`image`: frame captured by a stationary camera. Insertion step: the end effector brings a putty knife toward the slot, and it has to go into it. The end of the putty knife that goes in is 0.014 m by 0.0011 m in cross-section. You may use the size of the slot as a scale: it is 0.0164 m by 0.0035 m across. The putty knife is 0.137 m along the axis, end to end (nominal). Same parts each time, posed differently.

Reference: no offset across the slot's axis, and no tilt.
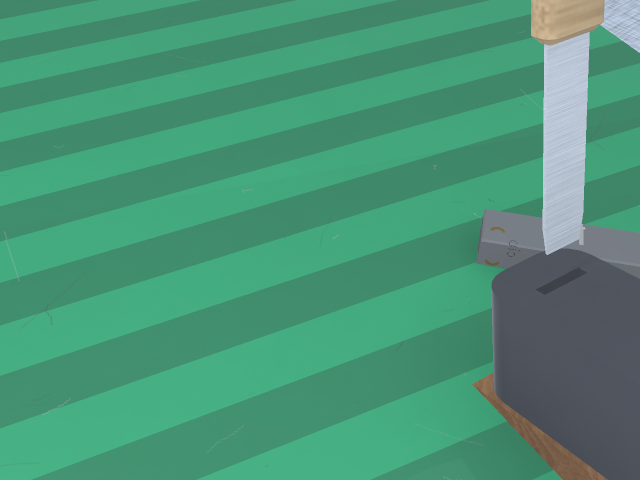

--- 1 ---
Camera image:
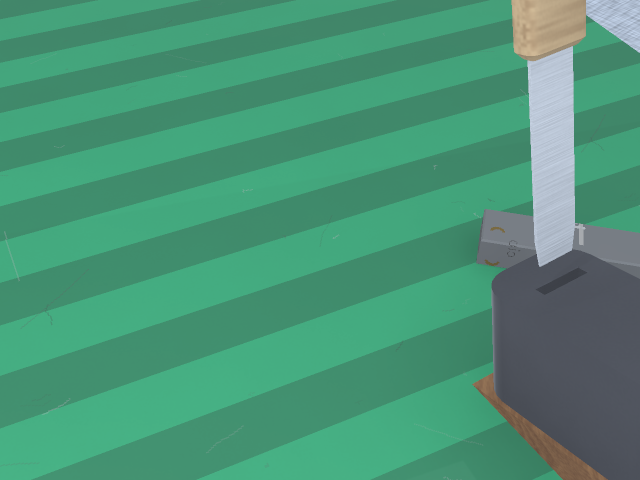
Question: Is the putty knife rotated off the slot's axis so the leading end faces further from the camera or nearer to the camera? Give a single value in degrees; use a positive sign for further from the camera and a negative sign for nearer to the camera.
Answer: -0.1
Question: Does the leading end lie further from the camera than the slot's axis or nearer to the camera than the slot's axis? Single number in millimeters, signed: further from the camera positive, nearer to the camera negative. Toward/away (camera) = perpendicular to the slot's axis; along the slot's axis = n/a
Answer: -0.4
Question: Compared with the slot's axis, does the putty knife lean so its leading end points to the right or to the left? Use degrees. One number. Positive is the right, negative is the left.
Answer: 2.0
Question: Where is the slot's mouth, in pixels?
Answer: (561, 280)
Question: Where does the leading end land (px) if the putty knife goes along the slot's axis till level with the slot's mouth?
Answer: (555, 280)
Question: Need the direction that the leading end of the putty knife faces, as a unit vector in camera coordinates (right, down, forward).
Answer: [0.15, 0.86, 0.49]

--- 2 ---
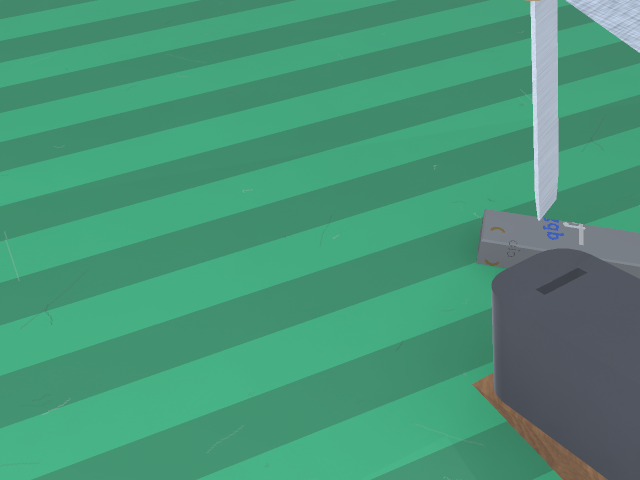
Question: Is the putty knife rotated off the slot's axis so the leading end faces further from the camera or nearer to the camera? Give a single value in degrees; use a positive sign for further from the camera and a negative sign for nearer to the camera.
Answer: 1.2
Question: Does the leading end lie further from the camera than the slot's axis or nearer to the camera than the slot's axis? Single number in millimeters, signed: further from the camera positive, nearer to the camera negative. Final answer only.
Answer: 0.2
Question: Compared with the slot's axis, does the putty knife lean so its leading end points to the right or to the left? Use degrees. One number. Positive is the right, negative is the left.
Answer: 1.3
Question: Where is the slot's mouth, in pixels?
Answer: (561, 280)
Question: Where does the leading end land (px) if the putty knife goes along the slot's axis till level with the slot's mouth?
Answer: (546, 279)
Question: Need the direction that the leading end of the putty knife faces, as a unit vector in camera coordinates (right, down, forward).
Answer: [0.15, 0.85, 0.51]

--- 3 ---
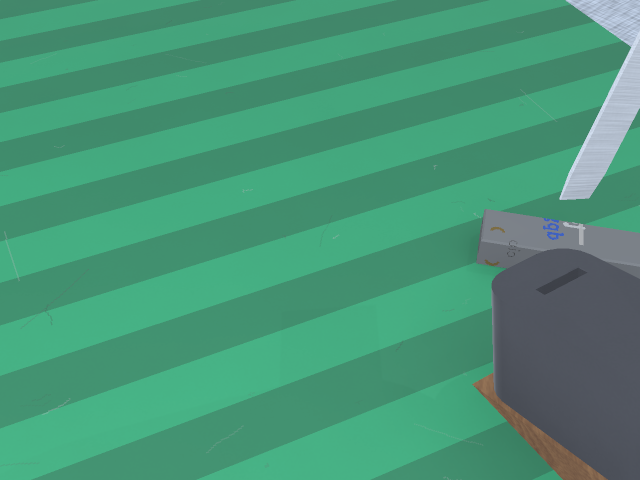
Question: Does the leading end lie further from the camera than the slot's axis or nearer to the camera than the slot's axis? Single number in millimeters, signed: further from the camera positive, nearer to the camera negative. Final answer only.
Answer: 6.6
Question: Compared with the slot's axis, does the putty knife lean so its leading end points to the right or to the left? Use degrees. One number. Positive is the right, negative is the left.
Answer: -23.0
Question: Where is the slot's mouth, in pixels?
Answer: (561, 280)
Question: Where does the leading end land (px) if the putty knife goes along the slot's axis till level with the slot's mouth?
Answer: (572, 267)
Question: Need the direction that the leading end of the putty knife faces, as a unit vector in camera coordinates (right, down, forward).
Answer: [-0.28, 0.82, 0.50]

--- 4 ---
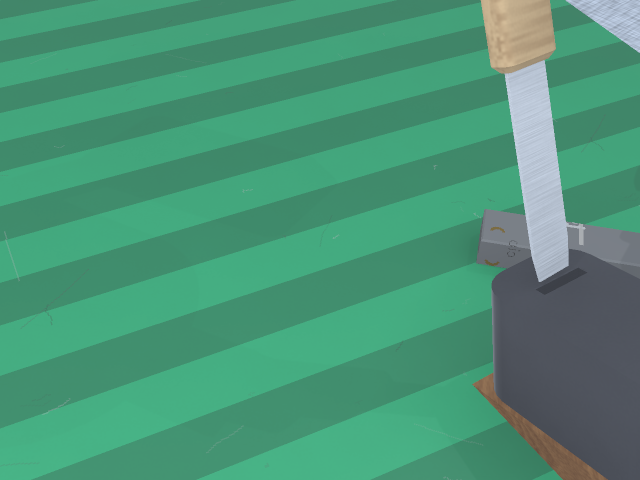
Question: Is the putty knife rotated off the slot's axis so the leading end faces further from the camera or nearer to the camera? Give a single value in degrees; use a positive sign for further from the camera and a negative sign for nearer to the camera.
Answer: -8.4
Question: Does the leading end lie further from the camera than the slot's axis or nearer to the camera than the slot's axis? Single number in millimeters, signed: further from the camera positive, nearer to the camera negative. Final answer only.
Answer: 0.1
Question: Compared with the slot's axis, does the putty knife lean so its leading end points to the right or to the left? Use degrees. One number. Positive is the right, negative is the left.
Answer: 7.9
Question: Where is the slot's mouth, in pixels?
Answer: (561, 280)
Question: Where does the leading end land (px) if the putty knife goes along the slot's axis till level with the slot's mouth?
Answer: (553, 279)
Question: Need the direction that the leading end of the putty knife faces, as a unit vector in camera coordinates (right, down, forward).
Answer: [0.22, 0.92, 0.33]

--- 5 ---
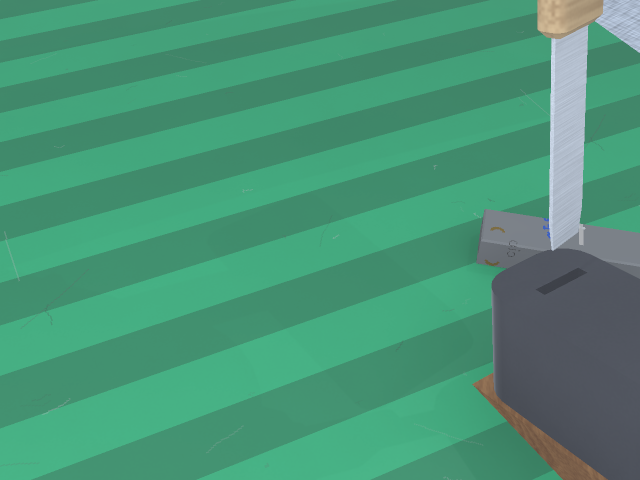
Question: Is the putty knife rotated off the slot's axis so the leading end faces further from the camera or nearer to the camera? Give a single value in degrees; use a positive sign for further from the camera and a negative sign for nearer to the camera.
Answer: 0.0
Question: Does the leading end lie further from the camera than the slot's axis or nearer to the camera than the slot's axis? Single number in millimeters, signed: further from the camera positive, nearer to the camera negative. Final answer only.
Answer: 0.7
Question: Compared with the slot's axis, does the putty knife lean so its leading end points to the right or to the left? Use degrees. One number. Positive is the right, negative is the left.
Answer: 0.0
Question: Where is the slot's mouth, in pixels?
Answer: (561, 280)
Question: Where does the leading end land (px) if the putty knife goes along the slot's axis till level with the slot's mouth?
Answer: (564, 278)
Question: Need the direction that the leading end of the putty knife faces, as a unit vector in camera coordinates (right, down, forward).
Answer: [0.12, 0.86, 0.50]

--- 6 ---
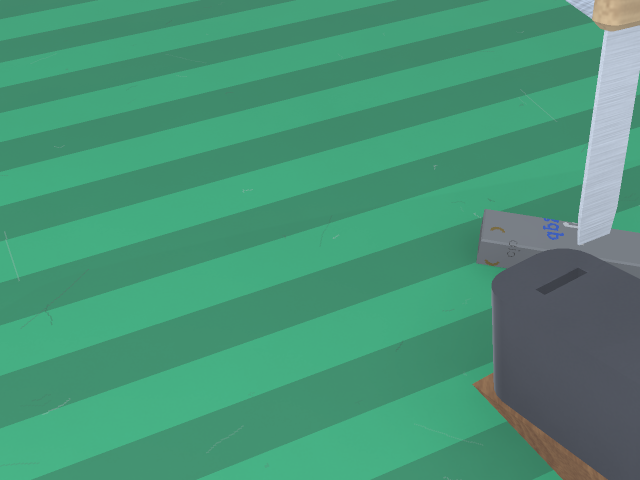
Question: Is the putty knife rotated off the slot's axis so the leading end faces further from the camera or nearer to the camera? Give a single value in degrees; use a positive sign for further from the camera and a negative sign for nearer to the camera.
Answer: -2.6
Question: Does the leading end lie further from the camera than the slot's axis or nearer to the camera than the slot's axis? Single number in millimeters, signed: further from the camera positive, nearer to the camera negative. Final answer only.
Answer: 4.1
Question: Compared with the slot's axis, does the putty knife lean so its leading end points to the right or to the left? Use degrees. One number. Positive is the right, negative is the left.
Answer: -5.3
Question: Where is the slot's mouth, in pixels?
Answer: (561, 280)
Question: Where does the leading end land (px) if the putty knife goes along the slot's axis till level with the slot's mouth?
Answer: (592, 273)
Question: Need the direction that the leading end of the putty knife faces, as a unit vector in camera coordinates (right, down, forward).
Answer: [0.02, 0.87, 0.49]

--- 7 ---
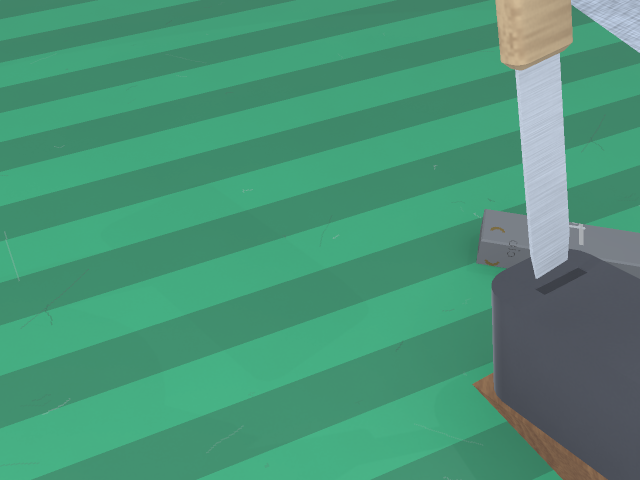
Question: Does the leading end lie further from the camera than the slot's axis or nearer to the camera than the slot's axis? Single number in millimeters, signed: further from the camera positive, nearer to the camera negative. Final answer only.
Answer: -7.0
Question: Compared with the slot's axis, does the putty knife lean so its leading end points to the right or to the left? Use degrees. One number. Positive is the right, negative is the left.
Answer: 3.9
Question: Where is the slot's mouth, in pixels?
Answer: (561, 280)
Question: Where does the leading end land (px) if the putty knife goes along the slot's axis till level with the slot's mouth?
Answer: (551, 294)
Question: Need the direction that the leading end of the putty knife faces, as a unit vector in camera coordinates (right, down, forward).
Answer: [0.19, 0.86, 0.48]
